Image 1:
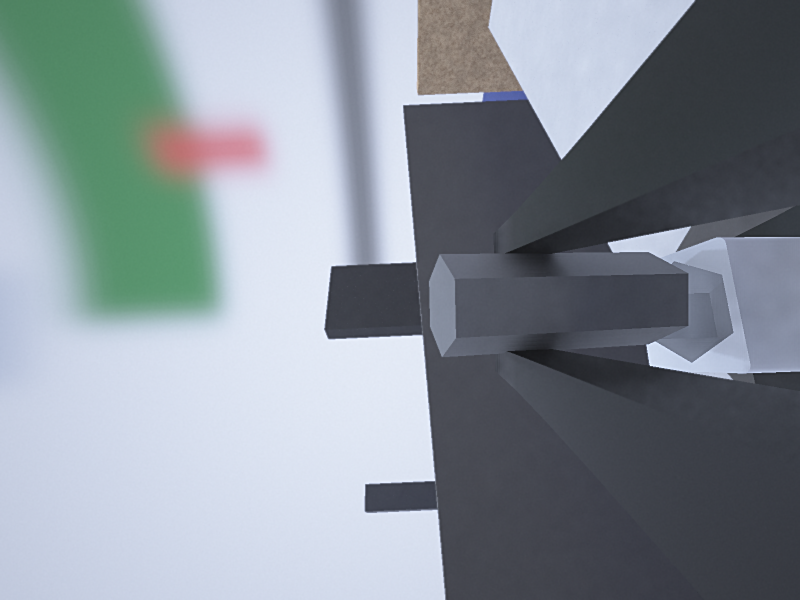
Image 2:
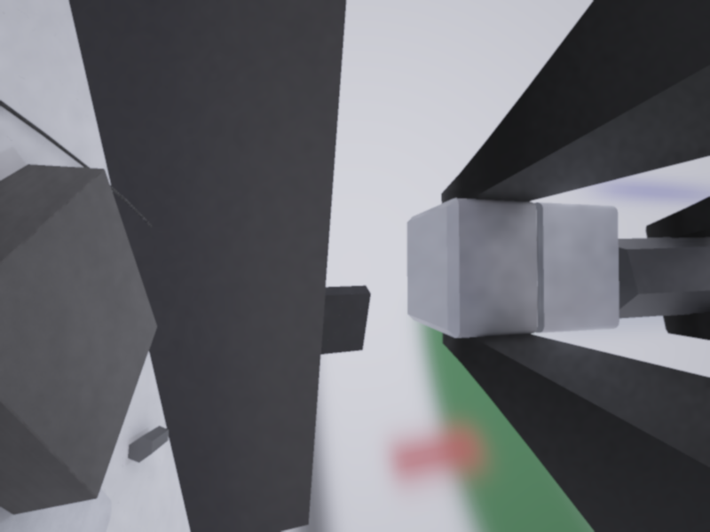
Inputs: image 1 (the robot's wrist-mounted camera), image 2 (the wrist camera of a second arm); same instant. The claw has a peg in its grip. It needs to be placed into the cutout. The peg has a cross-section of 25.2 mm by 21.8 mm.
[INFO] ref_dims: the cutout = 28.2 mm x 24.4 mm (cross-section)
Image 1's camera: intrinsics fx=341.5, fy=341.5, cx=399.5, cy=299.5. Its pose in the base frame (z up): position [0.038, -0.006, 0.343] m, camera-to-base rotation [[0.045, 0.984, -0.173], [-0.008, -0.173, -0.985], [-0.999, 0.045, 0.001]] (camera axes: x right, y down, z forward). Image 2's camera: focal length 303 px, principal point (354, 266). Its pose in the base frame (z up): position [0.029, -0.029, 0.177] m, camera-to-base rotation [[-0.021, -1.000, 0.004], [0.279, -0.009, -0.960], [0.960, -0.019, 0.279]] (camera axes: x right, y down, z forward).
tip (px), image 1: (648, 298)
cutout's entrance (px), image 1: (682, 310)
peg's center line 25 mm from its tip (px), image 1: (565, 301)
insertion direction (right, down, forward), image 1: [1.00, -0.02, 0.07]
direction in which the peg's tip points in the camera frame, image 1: [0.99, -0.03, 0.16]
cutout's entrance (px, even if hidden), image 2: (568, 267)
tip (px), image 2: (597, 278)
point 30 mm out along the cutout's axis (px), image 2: (645, 267)
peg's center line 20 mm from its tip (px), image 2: (654, 275)
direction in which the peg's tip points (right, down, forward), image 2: [-0.99, 0.04, -0.12]
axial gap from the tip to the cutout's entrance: 10 mm
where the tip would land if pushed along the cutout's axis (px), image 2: (570, 278)
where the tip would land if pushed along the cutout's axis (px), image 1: (682, 297)

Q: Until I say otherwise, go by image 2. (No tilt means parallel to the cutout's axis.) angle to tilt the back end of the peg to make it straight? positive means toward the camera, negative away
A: -5°

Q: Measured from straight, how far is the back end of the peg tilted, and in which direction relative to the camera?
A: 5°, toward the camera

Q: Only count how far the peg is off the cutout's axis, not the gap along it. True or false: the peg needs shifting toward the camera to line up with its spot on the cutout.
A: False

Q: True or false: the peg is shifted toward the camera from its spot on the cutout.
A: True

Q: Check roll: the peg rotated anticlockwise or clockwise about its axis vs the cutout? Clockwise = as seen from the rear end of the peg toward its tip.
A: clockwise

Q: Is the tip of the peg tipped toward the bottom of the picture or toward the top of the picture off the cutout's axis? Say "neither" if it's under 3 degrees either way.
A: neither

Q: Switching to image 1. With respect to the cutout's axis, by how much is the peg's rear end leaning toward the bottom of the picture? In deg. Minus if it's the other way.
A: 1

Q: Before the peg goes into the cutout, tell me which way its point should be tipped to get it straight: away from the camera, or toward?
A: Toward

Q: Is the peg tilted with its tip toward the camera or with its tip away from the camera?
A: It's tilted 5° with its tip away from the camera.
